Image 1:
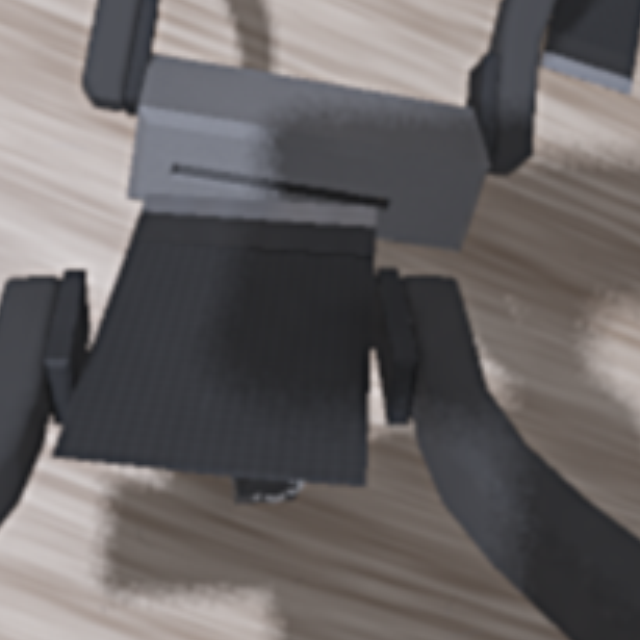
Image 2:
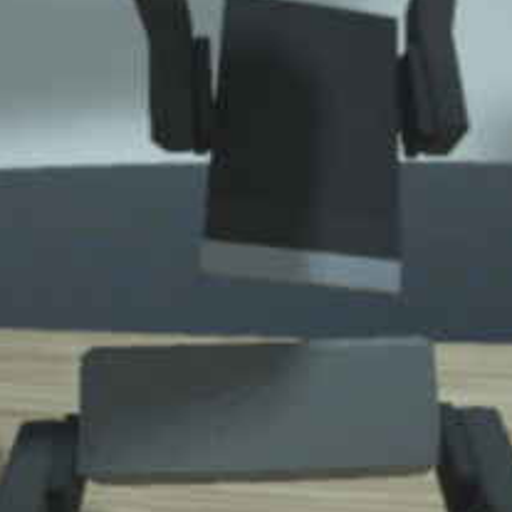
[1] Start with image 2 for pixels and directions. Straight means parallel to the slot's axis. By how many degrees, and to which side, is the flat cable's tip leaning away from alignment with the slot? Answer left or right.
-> 5 degrees, left

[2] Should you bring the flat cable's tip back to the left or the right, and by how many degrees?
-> The right, 5°

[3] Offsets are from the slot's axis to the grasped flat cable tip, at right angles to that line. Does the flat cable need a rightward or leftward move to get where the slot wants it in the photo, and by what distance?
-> Leftward, 3.1 mm

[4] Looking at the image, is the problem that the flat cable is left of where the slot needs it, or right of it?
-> It's right of it.

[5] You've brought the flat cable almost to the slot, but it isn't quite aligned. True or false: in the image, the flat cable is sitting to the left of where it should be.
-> False

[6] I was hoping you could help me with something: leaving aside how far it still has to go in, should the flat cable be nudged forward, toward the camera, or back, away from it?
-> back

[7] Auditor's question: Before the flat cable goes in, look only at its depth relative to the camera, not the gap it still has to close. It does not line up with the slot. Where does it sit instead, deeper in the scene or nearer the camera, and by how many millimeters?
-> Nearer the camera, 2.8 mm

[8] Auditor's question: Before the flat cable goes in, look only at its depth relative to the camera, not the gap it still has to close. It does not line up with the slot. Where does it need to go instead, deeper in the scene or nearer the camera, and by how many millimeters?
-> Deeper in the scene, 2.8 mm
